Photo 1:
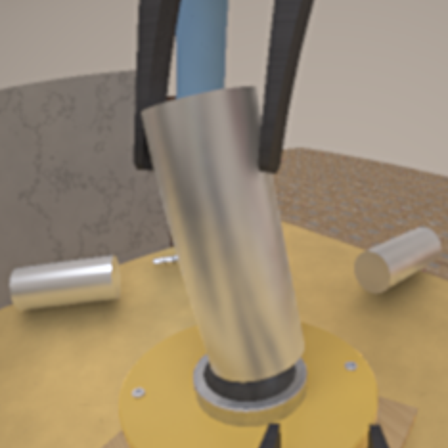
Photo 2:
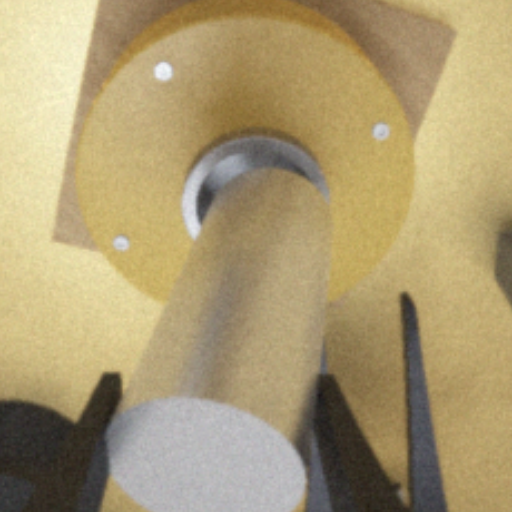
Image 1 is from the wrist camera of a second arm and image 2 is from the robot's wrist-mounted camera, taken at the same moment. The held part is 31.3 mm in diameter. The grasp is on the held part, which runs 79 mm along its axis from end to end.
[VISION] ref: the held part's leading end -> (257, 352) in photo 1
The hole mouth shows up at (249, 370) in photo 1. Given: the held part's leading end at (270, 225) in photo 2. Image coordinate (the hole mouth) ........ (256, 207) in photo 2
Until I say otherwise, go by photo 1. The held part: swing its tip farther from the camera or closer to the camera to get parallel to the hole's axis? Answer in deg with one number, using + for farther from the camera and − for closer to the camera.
4

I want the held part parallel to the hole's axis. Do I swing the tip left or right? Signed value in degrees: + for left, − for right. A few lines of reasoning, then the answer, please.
Tip at (257, 352)
50 mm back along its center line: (220, 200)
If it were straight, that would be at (251, 199)
The difference has a component of 31.4 px left
At about 3.64 px/mm, that's 31.4 / 3.64 = 8.6 mm
Its tail end leans asin(8.6 / 50) = 10° that way, so its tip points right
So: 10
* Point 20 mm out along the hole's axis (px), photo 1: (246, 320)
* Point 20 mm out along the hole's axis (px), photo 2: (259, 247)
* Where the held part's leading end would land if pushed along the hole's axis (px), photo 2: (268, 209)
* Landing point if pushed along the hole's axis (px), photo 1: (258, 373)

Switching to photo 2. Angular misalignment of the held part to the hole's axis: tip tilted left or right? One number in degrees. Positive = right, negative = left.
11

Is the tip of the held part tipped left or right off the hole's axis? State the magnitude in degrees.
Right, 11°

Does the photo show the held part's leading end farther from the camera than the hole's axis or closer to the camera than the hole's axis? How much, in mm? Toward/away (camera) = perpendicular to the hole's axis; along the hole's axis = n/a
Farther, 1.0 mm
